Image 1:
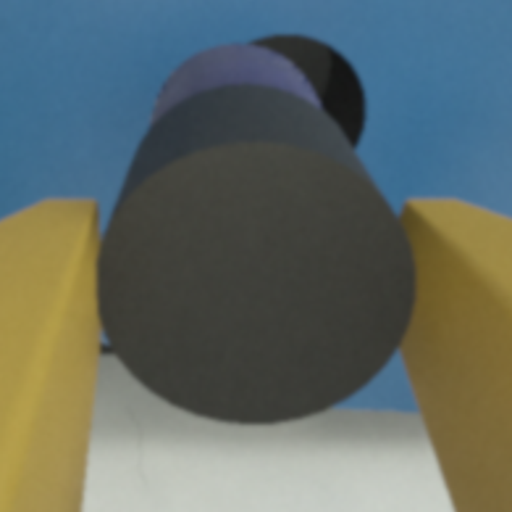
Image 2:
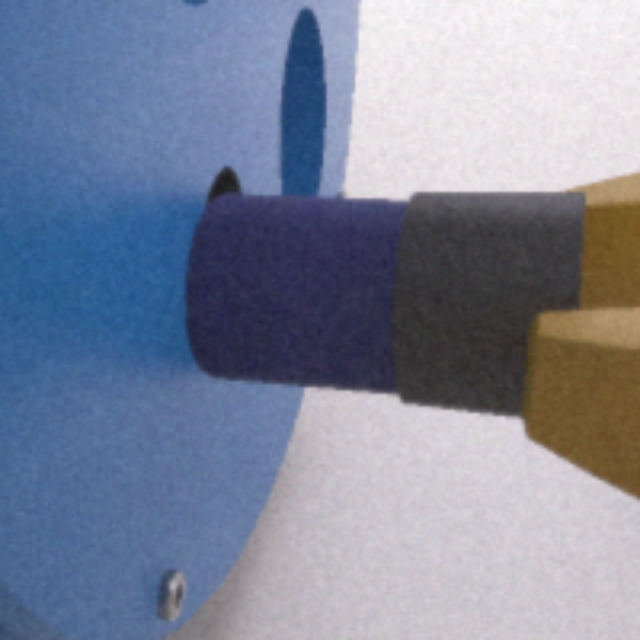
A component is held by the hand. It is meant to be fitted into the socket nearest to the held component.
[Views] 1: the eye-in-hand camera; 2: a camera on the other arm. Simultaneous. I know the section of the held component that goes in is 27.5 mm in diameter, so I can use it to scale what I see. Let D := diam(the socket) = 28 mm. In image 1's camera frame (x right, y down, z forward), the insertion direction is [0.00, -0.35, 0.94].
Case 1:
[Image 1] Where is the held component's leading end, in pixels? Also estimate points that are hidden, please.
(235, 124)

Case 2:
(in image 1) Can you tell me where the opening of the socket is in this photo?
(282, 116)

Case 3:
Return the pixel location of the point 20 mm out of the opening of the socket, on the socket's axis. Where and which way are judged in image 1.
(302, 165)

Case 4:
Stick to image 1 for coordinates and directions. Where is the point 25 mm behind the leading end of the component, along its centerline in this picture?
(241, 184)

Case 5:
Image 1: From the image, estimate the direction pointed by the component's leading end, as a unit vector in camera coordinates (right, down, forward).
[0.05, -0.32, 0.95]

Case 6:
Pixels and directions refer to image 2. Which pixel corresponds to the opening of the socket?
(223, 256)

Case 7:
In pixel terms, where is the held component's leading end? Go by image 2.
(216, 285)

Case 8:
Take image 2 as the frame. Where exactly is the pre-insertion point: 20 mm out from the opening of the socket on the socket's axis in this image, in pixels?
(351, 264)

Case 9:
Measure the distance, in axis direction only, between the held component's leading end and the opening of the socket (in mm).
0.9

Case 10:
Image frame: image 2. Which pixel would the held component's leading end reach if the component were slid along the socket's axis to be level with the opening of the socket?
(210, 285)

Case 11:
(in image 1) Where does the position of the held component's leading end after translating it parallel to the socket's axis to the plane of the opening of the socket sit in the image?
(234, 122)

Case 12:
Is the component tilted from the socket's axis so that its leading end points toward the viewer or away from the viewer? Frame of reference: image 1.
Away

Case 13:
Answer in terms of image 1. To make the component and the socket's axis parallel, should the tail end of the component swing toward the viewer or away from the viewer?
Away

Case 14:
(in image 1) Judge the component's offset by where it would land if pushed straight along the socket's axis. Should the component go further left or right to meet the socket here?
right

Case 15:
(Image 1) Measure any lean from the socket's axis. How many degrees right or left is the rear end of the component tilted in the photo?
2° left.

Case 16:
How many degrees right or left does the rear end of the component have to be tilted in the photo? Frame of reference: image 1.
2° right.
